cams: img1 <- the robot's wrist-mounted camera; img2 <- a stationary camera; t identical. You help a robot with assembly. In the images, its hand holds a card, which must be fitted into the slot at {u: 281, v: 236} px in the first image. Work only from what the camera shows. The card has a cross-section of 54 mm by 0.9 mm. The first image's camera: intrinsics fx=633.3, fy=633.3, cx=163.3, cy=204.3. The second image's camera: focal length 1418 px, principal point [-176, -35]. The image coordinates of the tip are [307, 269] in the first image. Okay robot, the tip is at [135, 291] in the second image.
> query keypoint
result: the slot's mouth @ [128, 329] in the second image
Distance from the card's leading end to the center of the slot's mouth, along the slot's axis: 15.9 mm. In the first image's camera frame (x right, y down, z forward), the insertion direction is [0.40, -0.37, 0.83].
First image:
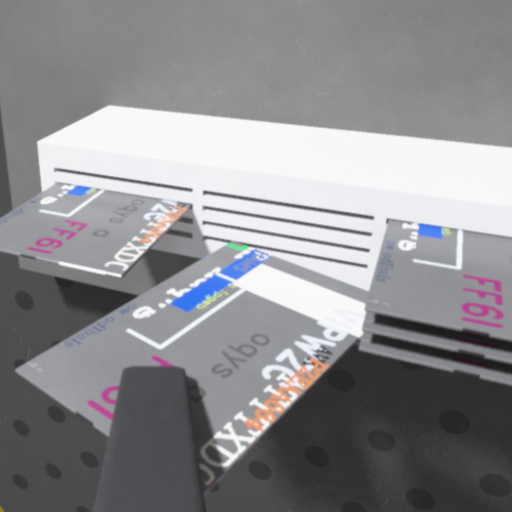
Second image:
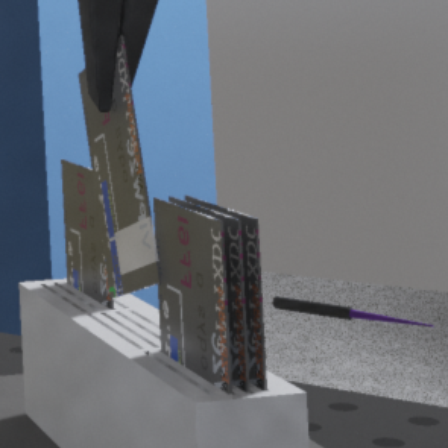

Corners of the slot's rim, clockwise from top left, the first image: [203, 220], [369, 248], [368, 254], [202, 225]
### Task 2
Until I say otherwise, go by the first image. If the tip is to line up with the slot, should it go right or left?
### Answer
Left
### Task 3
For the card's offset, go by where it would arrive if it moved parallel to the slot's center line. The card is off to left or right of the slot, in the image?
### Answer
Right
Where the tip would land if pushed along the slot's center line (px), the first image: [317, 246]
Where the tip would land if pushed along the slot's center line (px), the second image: [137, 337]
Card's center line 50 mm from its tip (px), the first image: [203, 346]
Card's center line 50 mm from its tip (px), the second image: [113, 151]
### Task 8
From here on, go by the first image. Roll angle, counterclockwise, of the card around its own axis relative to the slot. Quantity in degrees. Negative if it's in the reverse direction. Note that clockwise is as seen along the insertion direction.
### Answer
-0.9
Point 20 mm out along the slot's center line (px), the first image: [265, 264]
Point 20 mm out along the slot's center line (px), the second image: [125, 273]
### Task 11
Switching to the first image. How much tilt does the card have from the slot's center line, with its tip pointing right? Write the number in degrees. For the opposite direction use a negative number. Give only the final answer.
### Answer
+16.3
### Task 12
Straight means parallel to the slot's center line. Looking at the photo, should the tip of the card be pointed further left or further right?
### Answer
It should be pointed further left.
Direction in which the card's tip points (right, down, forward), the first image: [0.66, -0.31, 0.69]
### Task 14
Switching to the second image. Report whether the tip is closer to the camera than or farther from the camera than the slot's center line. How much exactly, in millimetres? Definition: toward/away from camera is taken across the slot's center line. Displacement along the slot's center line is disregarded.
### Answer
Closer, 11.5 mm
